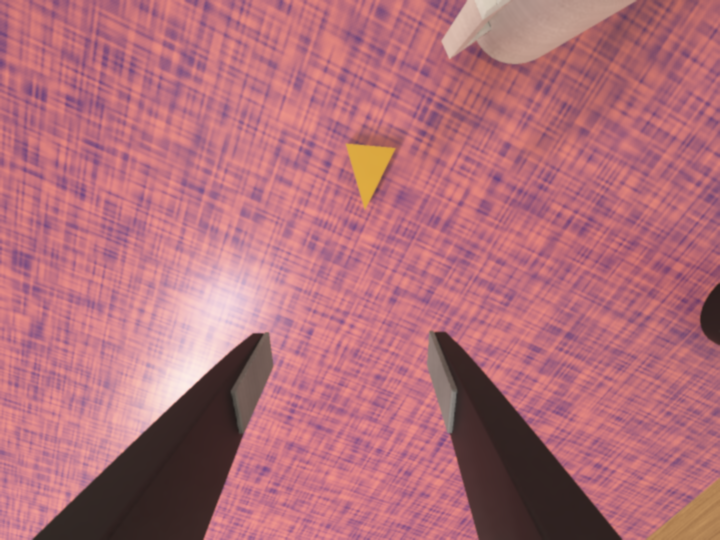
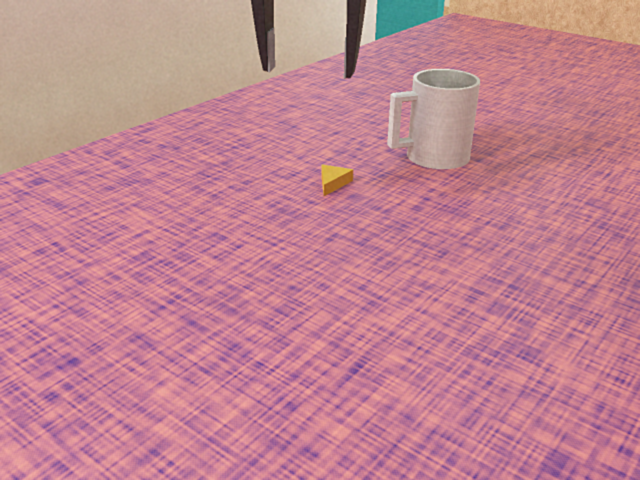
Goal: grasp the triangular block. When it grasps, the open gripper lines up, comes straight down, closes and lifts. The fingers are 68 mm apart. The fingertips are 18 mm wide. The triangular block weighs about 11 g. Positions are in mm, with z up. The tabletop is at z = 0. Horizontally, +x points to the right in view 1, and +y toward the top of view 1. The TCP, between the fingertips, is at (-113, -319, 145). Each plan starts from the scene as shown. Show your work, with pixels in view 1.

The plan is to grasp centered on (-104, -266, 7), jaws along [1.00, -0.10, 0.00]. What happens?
Open fingertips: (325, 187) and (410, 196)
Their height above the table: 7 mm
Way in: clear.
The fingers overlap it by 7 mm from their tips.
Width at the pads: 16 mm
Once gripped, the pads press on it about 20° from head-on.
Weight: about 11 g
Center of mass: (368, 168), 17 mm horizontally from the middle of where it's gripped
The pads can hold that.
Answer: It's held firmly, and lifts cleanly.

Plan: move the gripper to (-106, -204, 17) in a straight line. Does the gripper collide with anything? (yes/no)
Path of the gripper's tip: (349, 348) to (367, 102)
Height above the table: 145 mm to 17 mm
Nothing is in the way.
Answer: no
